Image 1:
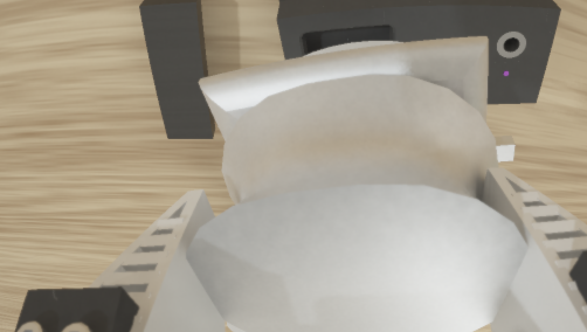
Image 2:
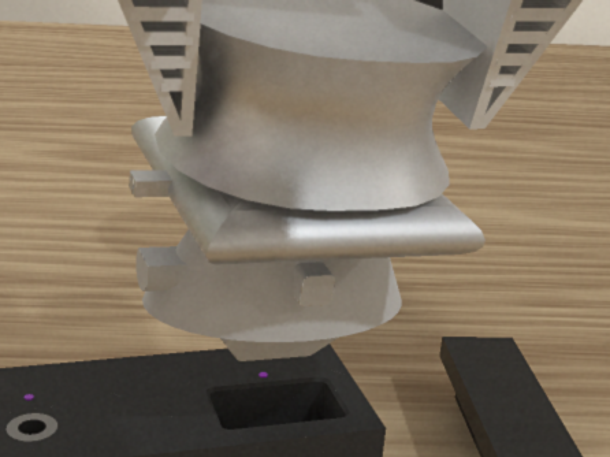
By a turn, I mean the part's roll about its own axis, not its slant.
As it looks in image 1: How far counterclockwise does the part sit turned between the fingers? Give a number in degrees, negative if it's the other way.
8

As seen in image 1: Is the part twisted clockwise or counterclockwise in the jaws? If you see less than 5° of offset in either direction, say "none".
Counterclockwise

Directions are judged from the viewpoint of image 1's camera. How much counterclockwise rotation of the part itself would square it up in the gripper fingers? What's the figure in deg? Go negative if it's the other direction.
-8

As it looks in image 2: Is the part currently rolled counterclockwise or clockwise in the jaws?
Counterclockwise
